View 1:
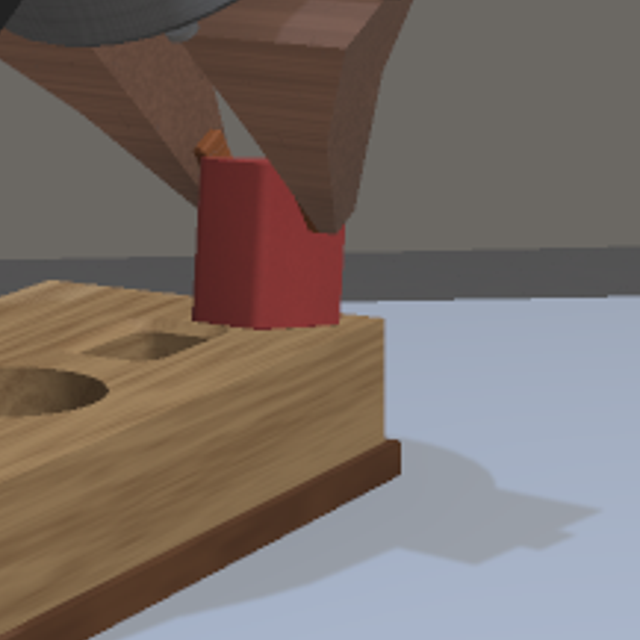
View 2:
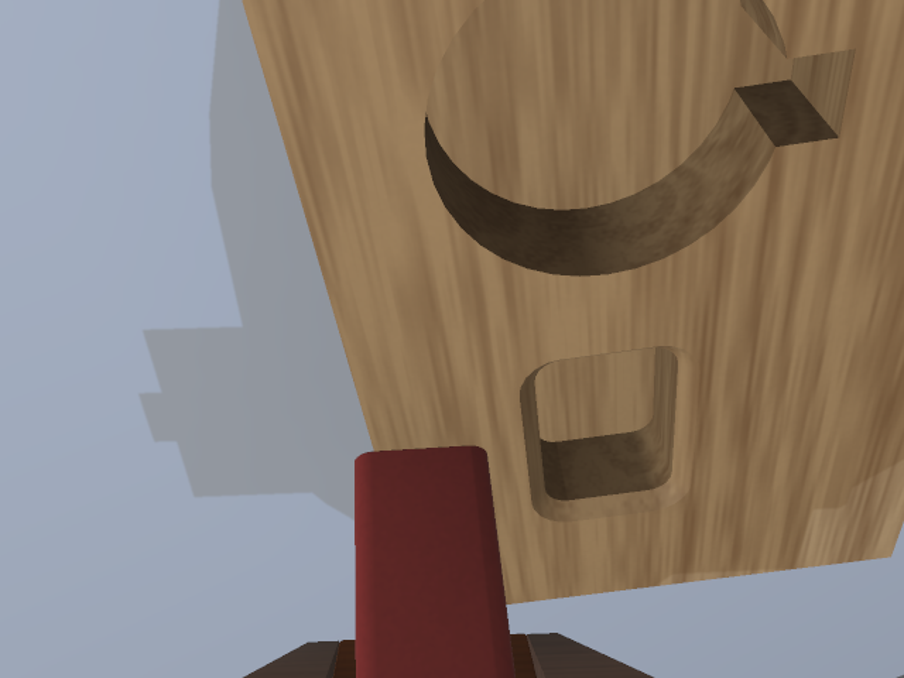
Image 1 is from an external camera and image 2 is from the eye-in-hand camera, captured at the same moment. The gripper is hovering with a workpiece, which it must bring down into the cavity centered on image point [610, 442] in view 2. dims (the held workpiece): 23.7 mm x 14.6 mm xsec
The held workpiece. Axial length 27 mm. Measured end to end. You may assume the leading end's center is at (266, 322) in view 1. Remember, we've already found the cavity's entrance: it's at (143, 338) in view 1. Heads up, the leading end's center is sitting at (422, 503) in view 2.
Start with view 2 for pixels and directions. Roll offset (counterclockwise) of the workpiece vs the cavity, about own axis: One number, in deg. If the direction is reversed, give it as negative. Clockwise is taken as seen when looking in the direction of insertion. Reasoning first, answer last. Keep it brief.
Across its leading end, its midline runs from (360, 507) to (483, 499)
Matched to the cavity, that would run from (361, 511) to (483, 495)
So it's rolled about 8° clockwise
Answer: -8
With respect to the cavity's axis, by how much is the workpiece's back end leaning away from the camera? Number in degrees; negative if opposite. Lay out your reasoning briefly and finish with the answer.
Leading end at (422, 503)
20 mm back along its center line: (433, 673)
If it were straight, that would be at (428, 661)
The difference has a component of 14.7 px away from the camera
At about 5.03 px/mm, that's 14.7 / 5.03 = 2.9 mm
Its back end leans asin(2.9 / 20) = 8° that way, so its leading end points towards the camera
Answer: 8
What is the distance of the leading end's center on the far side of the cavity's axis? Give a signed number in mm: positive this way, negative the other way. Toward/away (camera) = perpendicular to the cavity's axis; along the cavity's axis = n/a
0.1
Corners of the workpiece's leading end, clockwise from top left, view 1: (186, 320), (272, 315), (344, 324), (259, 330)
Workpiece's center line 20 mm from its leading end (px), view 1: (272, 202)
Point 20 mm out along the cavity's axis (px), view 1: (141, 224)
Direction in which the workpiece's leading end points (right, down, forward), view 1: [-0.04, 1.00, 0.06]
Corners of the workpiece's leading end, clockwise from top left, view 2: (352, 452), (488, 443), (480, 546), (366, 553)
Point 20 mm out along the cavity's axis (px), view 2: (648, 585)
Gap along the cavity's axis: 5.2 mm
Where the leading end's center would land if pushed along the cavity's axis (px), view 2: (421, 469)
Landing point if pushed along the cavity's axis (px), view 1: (266, 353)
